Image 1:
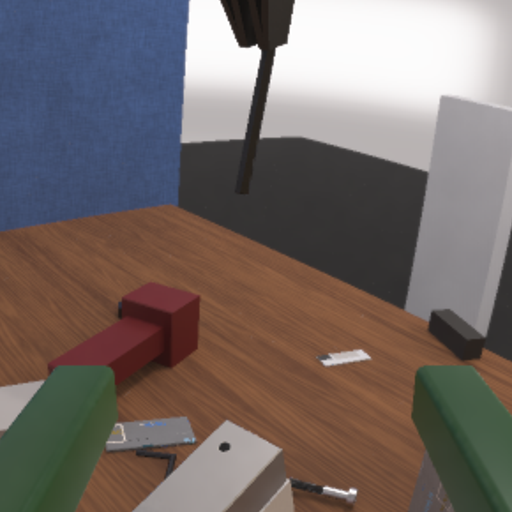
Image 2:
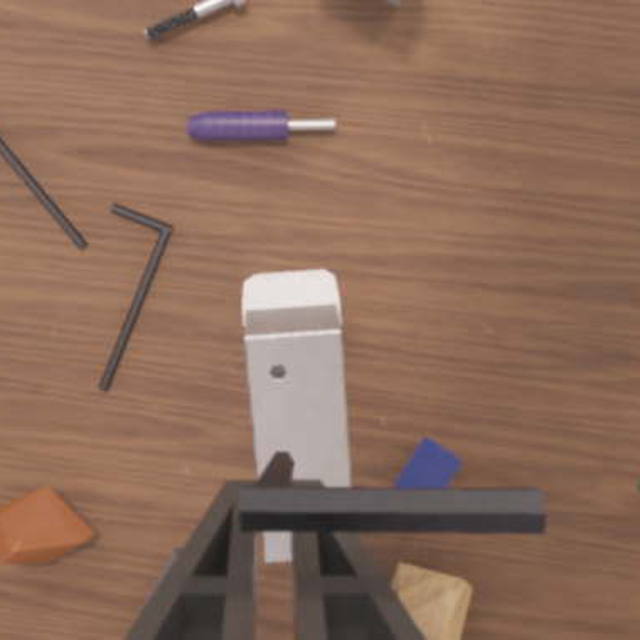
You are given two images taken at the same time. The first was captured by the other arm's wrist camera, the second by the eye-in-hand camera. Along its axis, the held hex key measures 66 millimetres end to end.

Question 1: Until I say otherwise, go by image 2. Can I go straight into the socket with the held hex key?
Not yet. Swing the held hex key's tail end 28 degrees away from the camera, pivoting on its leading end. Twist it 4 degrees counterclockwise, as seen from its tail end. Shift the held hex key 23.4 mm away from the camera. Then push it straight in.
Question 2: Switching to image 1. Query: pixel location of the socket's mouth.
(224, 446)
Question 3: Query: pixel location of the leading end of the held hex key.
(241, 193)
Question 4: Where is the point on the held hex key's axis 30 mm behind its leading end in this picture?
(262, 81)
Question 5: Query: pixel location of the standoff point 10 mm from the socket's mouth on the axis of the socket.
(219, 426)
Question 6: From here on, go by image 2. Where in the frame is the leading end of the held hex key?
(282, 462)
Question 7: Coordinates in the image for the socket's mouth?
(278, 372)
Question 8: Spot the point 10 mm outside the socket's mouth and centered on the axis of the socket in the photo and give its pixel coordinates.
(278, 391)
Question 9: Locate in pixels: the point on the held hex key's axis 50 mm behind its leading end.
(270, 493)
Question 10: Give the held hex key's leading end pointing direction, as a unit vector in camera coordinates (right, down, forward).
[0.05, 0.24, 0.97]
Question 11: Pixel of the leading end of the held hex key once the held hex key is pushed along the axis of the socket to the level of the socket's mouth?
(277, 281)
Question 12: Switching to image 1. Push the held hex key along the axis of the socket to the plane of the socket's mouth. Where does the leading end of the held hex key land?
(271, 404)
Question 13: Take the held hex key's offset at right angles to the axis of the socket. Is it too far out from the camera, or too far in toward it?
Too far out from the camera, 14.8 mm.
